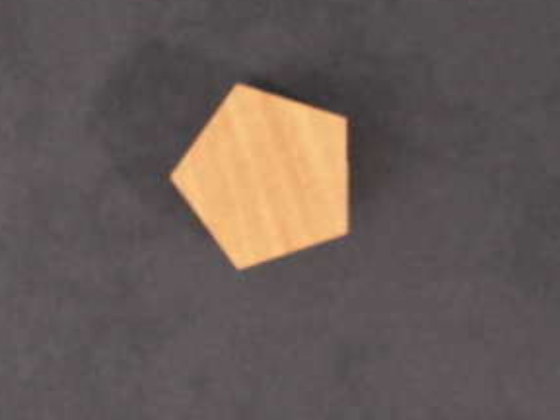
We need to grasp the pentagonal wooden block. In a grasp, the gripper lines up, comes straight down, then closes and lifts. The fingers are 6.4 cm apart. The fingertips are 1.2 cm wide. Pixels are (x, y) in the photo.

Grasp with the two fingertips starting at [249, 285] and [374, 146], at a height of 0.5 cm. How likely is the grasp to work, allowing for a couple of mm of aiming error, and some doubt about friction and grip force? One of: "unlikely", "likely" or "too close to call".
too close to call
